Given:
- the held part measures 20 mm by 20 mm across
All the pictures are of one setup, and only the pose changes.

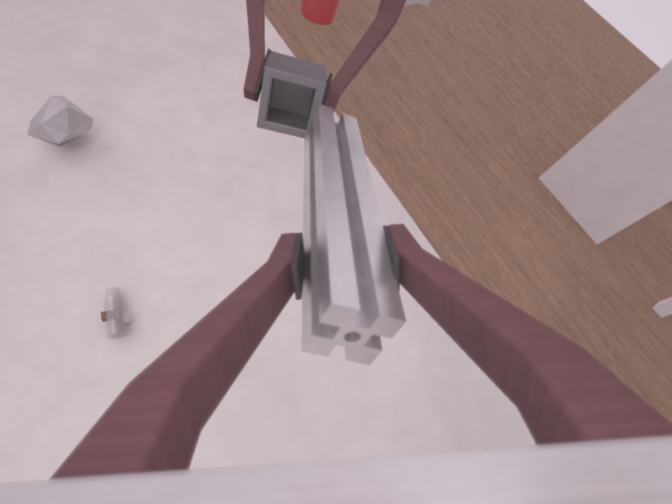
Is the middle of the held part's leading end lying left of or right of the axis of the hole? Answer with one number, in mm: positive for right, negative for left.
19.8
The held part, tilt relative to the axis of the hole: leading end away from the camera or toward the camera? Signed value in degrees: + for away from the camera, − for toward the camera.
-1
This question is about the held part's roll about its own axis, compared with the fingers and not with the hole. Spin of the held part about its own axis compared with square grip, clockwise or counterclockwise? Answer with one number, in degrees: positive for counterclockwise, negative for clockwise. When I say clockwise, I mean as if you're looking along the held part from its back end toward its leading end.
-28
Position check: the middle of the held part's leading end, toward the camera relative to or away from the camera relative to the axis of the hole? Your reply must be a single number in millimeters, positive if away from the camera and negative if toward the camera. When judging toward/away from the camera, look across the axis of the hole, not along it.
9.9
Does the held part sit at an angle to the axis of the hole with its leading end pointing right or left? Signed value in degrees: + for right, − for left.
-1
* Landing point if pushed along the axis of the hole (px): [329, 128]
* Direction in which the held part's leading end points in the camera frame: [-0.06, -0.65, 0.75]

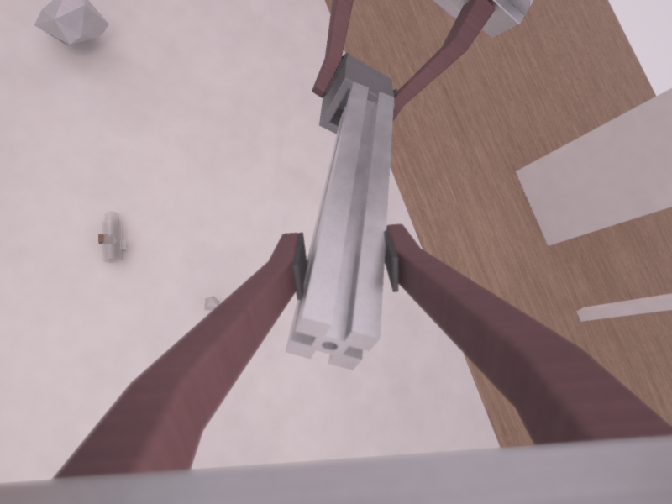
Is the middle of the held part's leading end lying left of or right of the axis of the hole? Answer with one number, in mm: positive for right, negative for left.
5.1
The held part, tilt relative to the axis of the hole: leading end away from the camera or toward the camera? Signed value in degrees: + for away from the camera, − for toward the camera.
1
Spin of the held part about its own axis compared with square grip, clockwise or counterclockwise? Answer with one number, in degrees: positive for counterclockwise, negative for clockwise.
-22
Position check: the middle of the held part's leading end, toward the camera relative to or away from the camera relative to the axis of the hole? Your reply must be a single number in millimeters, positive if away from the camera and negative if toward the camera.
-9.7
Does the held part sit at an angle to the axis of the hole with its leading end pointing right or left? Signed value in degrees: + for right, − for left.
5
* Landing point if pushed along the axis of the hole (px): [366, 97]
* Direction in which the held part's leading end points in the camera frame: [0.13, -0.74, 0.67]

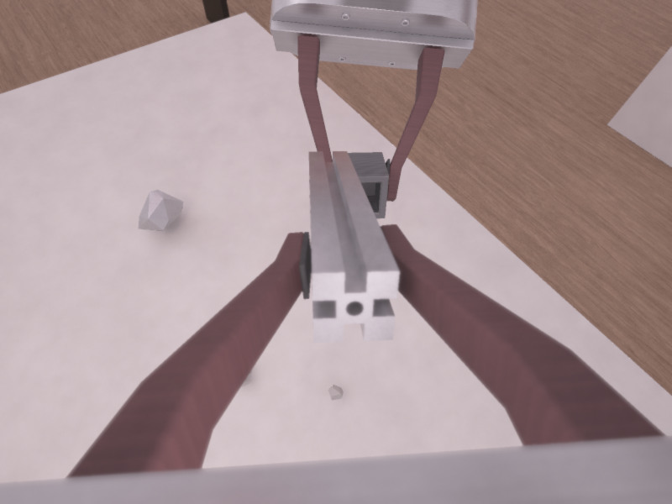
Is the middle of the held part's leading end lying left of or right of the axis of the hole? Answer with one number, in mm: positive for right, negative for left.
-17.3
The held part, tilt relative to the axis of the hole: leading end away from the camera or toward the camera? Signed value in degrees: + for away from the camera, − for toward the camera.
13
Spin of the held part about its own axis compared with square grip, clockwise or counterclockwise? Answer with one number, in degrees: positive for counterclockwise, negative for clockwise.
-5
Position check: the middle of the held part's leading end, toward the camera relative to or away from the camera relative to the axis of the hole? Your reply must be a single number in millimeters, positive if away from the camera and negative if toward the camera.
-23.7
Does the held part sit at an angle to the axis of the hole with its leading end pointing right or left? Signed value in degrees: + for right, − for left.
-3
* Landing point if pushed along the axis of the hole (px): [327, 165]
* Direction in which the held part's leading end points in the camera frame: [-0.07, -0.45, 0.89]

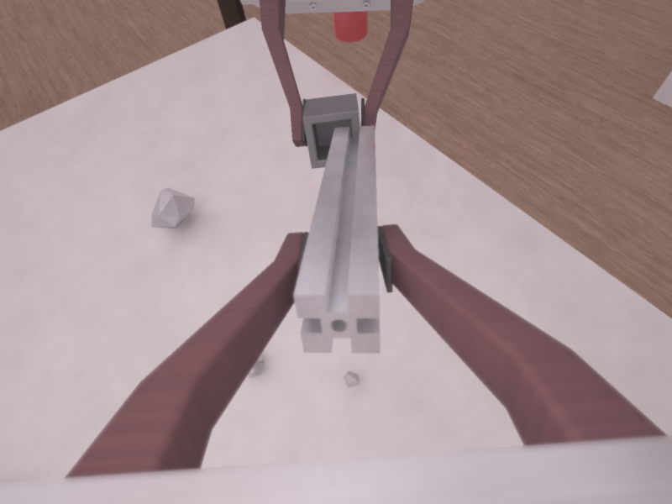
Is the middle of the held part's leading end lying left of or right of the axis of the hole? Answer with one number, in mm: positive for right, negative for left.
11.2
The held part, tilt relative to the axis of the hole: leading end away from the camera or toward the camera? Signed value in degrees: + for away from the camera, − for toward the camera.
3
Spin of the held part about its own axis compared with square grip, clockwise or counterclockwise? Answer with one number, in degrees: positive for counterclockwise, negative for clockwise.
0
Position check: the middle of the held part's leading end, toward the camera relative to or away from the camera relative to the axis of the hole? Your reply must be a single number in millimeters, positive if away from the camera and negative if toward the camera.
0.0
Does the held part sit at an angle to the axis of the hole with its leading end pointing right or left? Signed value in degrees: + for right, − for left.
4
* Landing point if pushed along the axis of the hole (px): [355, 140]
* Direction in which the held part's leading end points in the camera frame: [0.07, -0.57, 0.82]

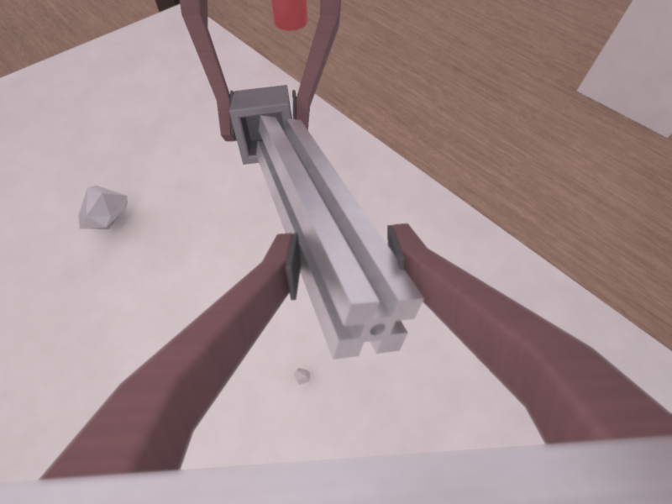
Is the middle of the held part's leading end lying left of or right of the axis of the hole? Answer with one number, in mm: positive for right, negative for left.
6.7
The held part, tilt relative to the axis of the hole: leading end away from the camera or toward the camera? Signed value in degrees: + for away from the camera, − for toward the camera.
2
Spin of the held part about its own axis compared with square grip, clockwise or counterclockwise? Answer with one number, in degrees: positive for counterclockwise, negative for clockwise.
-18
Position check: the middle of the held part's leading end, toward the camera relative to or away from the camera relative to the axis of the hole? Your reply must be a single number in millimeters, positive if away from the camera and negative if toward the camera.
-1.6
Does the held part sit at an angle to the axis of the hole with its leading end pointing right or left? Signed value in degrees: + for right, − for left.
-11
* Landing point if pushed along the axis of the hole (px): [278, 133]
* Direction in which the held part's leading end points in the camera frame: [-0.31, -0.60, 0.74]

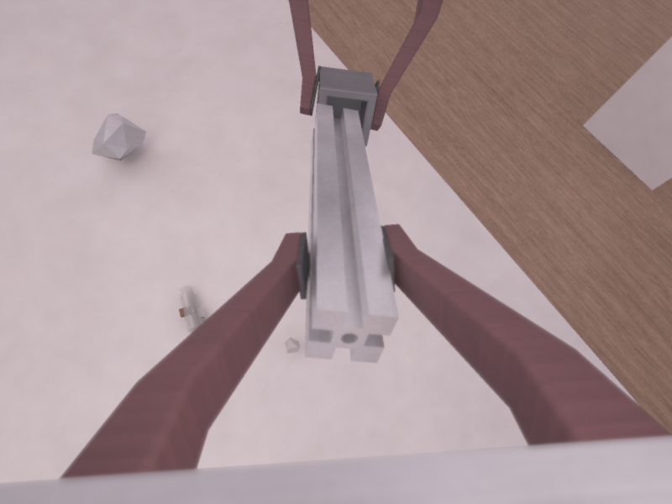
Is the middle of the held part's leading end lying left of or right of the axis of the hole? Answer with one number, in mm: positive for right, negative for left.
-5.8
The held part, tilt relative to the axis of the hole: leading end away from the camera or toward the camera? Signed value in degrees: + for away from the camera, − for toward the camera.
2
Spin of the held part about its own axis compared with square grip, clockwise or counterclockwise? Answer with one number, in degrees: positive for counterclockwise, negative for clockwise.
-16
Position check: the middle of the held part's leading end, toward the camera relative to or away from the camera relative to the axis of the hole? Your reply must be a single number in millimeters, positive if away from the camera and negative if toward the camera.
-1.5
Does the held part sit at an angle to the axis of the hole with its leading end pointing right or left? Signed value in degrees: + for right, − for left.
-1
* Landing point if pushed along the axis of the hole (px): [333, 117]
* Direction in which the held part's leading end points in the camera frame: [-0.03, -0.67, 0.75]

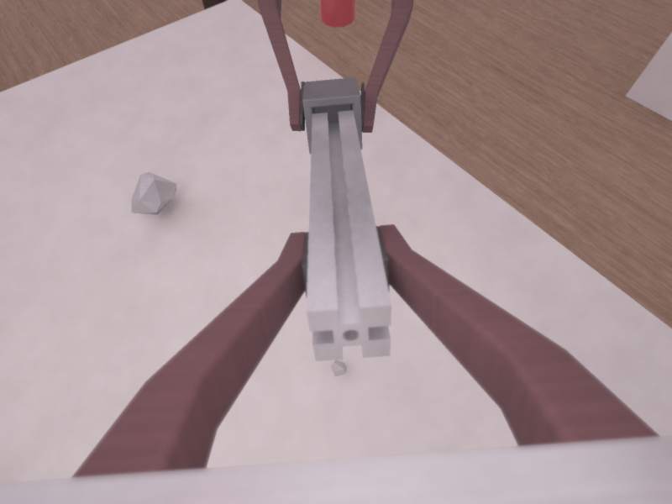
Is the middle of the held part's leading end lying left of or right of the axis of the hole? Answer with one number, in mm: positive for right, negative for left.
0.0
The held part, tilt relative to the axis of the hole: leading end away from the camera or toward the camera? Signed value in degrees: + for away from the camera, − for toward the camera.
0
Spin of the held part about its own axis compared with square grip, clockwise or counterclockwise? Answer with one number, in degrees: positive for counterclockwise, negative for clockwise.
0
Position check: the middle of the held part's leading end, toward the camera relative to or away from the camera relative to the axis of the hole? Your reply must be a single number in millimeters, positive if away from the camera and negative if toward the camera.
0.0
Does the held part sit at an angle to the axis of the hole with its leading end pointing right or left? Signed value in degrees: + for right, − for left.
0
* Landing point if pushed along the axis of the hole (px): [333, 126]
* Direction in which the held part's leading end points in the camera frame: [-0.04, -0.64, 0.77]

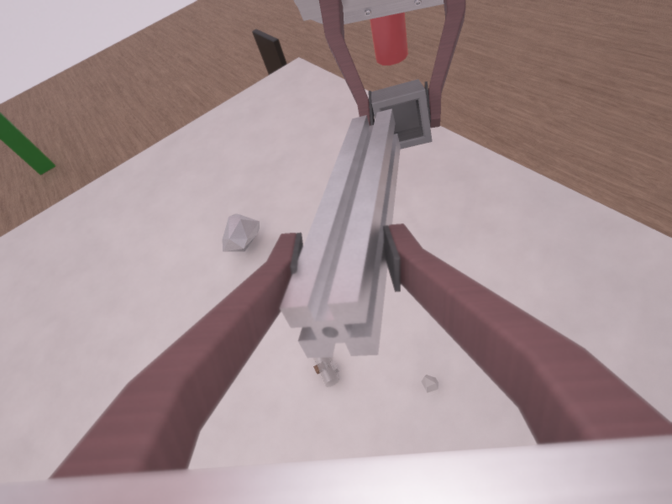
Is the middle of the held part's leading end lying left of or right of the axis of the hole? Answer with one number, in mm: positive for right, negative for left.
-14.2
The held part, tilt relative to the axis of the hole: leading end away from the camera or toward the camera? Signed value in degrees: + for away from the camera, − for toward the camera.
-4
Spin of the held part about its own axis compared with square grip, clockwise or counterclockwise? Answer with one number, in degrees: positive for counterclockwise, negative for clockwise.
13
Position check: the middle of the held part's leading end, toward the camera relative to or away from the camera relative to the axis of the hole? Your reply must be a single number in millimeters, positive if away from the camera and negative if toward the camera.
-5.6
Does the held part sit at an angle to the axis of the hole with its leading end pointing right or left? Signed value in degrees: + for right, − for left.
8
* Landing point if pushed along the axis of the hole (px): [375, 119]
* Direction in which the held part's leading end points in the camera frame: [0.17, -0.63, 0.76]
